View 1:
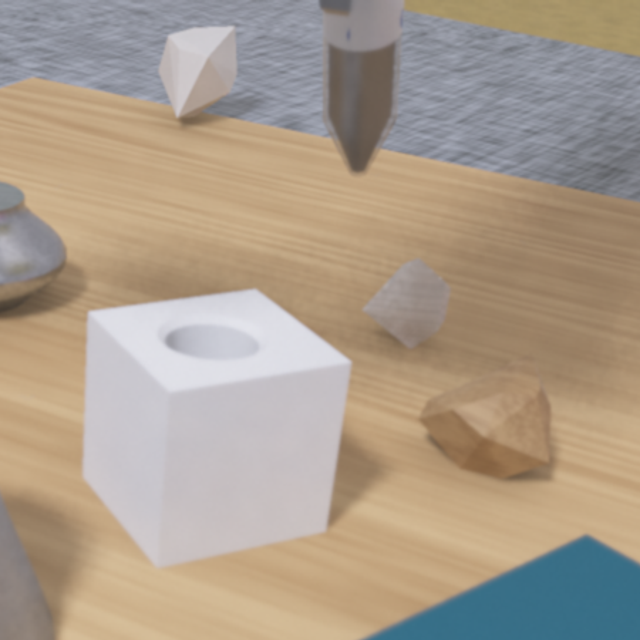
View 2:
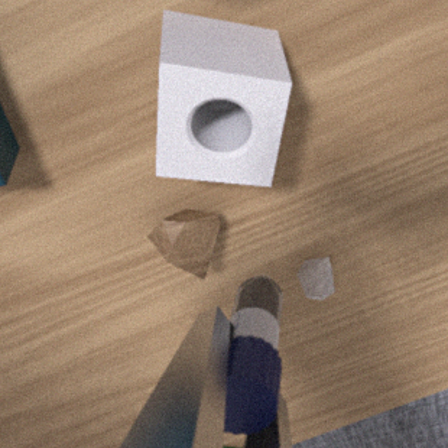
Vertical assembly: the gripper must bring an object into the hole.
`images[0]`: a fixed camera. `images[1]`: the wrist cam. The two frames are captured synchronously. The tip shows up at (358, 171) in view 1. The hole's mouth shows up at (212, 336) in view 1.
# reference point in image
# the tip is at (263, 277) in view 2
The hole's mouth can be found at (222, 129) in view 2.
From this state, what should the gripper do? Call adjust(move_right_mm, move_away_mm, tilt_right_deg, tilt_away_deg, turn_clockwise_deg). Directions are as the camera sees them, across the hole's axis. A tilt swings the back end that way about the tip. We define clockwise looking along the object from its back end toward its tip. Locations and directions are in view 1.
adjust(-21.5, -31.0, 6, 19, 0)
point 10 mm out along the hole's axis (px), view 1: (217, 279)
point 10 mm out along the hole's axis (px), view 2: (223, 150)
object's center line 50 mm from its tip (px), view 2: (242, 388)
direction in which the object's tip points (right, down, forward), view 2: [-0.04, -0.47, 0.88]
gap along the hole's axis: 20 mm
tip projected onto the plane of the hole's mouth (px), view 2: (257, 231)
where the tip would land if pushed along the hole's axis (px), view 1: (342, 280)
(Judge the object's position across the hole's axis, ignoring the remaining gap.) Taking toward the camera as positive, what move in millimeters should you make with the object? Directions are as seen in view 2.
37 mm
